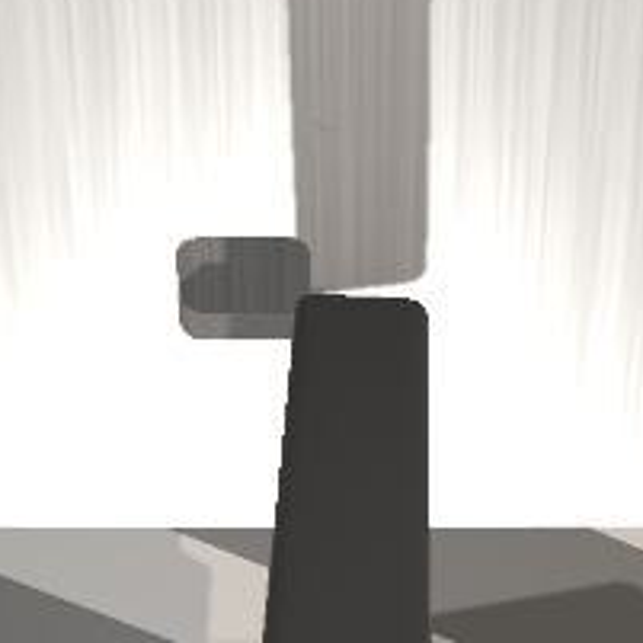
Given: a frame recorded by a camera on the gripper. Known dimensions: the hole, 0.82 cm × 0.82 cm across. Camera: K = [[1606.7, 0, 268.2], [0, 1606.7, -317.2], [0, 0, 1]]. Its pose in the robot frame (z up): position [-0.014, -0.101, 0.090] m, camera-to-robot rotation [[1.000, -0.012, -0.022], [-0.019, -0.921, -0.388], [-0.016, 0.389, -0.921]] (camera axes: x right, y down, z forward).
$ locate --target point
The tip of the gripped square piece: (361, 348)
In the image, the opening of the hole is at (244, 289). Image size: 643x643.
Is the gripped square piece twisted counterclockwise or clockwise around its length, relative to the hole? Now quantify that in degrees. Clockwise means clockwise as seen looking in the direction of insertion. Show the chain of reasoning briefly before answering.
Across its tip, its midline runs from (295, 345) to (427, 351)
Matched to the hole, that would run from (295, 345) to (427, 351)
So it's rolled about 0°
So: 0 deg
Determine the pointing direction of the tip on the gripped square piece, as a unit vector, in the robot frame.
[0.07, -0.03, -1.00]
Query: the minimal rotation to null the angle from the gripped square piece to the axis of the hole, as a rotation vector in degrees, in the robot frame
[2, 4, 0]
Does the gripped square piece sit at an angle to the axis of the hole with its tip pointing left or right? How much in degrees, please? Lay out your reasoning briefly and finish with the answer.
Tip at (361, 348)
10 mm back along its center line: (355, 484)
If it were straight, that would be at (367, 489)
The difference has a component of 12.8 px left
At about 18.36 px/mm, that's 12.8 / 18.36 = 0.7 mm
Its rear end leans asin(0.7 / 10) = 4° that way, so its tip points right
So: Right, 4 deg
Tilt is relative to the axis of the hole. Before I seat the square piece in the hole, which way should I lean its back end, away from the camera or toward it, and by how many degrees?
Away from the camera, by 2 degrees.
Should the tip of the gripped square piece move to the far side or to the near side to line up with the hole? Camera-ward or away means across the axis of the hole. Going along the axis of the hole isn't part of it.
Near side
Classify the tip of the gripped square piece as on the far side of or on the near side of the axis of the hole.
Far side
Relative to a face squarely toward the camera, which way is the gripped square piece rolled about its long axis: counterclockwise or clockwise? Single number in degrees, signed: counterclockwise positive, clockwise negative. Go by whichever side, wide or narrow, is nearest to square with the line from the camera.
2
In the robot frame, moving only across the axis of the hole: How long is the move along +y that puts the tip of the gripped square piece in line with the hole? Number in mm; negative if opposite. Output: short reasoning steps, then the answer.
Move right ≈ -7.1 mm, along [1.00, -0.01, 0.00]
Move to the far side ≈ -1.9 mm, along [-0.01, -1.00, 0.00]
y: -7.1 × -0.01 + -1.9 × -1.0 = 2.0 mm
So: 2.0
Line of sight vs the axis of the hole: 44 deg
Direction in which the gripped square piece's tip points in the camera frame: [0.09, -0.36, 0.93]
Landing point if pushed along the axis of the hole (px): (359, 313)
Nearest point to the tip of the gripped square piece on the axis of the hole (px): (242, 324)
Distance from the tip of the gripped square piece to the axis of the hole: 7.3 mm
